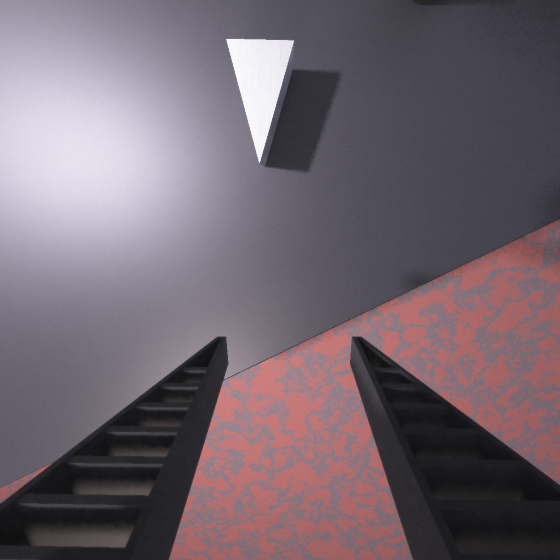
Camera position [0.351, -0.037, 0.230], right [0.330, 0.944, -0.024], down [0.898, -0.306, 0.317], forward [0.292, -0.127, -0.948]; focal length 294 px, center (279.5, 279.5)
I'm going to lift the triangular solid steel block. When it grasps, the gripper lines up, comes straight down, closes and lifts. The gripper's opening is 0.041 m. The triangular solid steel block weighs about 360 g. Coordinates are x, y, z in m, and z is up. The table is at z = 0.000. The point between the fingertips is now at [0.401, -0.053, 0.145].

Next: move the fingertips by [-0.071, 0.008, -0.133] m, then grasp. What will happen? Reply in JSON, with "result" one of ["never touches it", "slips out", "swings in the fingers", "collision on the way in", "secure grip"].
{"result": "secure grip"}

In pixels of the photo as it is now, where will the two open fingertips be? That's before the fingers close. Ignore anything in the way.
[236, 156] and [295, 155]
